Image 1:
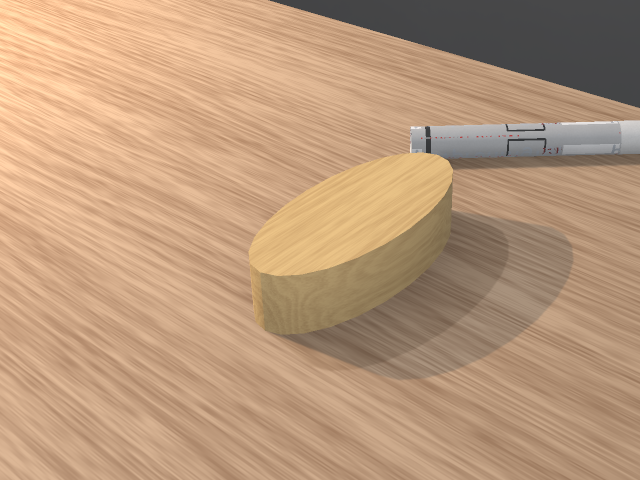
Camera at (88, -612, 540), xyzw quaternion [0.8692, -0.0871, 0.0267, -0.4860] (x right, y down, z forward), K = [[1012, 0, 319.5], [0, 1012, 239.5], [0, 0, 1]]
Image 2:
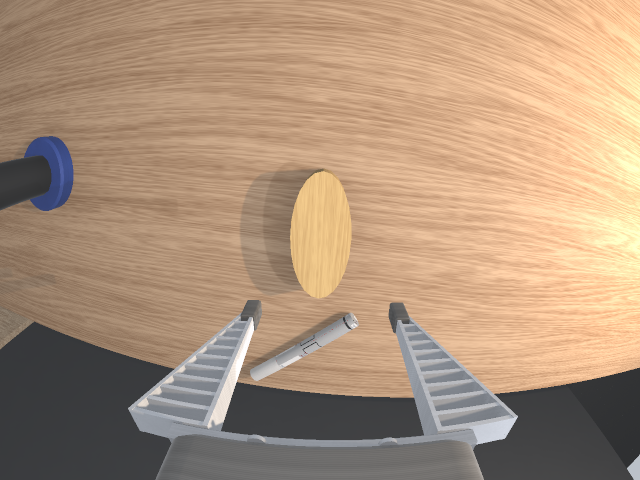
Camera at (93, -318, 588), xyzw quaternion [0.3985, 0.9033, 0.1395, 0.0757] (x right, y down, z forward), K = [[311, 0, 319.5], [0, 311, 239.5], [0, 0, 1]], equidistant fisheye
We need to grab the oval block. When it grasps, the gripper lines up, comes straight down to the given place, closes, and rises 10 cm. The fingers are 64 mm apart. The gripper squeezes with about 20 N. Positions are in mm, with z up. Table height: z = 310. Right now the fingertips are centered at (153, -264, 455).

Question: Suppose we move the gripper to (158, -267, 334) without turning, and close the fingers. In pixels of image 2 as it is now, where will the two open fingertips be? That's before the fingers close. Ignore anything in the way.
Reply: (283, 238) and (357, 239)

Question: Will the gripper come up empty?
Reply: No.

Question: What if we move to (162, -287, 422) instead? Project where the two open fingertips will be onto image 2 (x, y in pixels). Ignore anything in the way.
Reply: (234, 266) and (342, 269)

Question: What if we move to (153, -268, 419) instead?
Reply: (268, 273) and (374, 275)
